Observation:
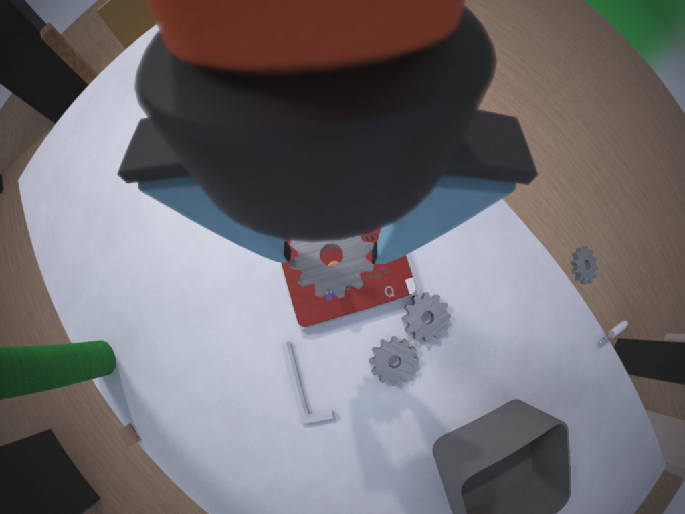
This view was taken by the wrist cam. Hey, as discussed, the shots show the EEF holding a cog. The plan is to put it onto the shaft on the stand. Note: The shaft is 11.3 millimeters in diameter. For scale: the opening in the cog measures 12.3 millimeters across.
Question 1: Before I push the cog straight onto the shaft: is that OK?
Yes. It's lined up and straight, so guide it straight on.
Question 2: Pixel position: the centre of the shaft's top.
(334, 268)
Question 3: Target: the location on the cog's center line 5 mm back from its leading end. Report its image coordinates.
(331, 256)
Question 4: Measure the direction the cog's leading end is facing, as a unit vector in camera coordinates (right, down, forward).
[-0.01, 0.15, 0.99]
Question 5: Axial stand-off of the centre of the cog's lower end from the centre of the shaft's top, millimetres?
Hard to tell when looking along the axis: roughly 40 to 63 mm. A look from the side would settle it.
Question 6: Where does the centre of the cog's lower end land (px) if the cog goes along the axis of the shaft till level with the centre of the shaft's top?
(334, 268)
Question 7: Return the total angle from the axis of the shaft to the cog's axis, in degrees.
0 degrees
